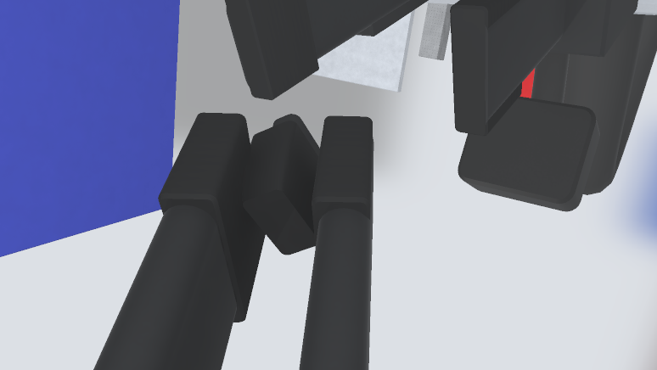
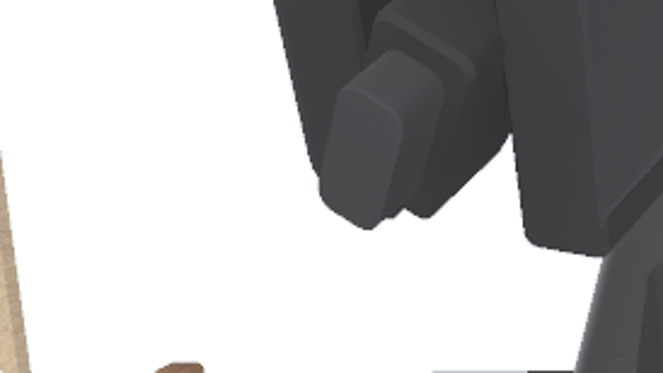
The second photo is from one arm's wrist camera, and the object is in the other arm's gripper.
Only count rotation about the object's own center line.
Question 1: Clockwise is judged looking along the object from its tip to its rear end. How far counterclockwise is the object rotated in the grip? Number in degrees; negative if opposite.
-26
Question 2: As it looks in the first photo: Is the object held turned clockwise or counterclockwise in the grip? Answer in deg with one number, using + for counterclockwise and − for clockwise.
26
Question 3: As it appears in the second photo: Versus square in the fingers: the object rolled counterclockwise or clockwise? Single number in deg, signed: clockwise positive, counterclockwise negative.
26
